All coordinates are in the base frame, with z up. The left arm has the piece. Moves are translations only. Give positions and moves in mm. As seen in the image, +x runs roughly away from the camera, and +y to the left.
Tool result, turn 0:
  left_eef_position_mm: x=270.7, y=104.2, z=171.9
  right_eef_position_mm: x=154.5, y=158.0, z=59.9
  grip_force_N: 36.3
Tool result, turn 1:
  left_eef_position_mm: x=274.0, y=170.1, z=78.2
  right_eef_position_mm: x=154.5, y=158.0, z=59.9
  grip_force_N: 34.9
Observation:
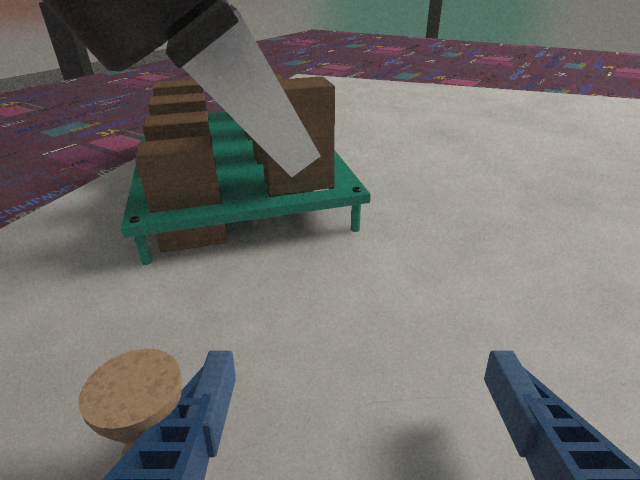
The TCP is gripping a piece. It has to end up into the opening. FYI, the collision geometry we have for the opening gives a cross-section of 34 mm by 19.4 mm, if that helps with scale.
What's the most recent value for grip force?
34.9 N
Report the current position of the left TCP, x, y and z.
x=274.0, y=170.1, z=78.2
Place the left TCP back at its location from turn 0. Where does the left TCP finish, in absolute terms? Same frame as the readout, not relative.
x=270.7, y=104.2, z=171.9
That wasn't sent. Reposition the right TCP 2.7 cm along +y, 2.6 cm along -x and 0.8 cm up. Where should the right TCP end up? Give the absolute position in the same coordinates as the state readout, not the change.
x=128.5, y=185.0, z=67.9
